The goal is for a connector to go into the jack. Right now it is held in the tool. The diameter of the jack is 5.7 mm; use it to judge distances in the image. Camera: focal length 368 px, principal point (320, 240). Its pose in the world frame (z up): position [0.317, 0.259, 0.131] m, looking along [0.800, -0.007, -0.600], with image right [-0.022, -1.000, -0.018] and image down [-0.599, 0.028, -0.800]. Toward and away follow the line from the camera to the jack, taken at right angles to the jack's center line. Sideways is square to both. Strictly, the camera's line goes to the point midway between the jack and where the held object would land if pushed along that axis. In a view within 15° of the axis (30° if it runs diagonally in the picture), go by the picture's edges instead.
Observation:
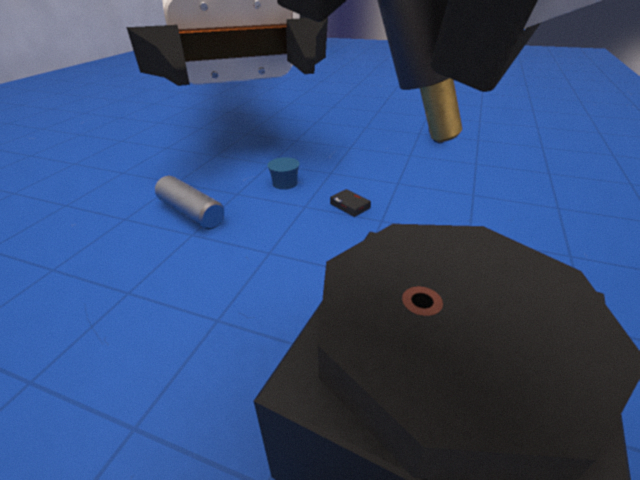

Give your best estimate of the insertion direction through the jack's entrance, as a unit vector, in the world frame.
[0.00, 0.00, -1.00]

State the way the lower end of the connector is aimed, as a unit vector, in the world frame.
[-0.10, -0.34, -0.93]

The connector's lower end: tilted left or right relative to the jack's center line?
Right

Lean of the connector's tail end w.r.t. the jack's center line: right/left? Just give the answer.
Left

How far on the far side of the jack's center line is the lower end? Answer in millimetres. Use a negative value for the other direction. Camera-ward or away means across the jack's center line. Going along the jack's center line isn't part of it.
-3.1

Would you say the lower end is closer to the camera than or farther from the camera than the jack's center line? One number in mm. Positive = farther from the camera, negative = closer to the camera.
-3.1

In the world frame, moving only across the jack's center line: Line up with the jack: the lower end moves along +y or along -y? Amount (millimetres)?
2.7 mm -y
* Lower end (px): (447, 137)
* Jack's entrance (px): (422, 300)
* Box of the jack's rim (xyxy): [411, 292, 433, 308]
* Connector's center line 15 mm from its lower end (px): (429, 50)
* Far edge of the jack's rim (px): (423, 293)
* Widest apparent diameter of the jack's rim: 23 px
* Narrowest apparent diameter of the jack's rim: 16 px
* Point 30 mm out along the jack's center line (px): (443, 200)

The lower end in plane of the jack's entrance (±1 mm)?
No
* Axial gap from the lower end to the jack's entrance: 44.5 mm
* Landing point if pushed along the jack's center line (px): (414, 307)
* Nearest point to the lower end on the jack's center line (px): (458, 132)
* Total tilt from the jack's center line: 21 degrees
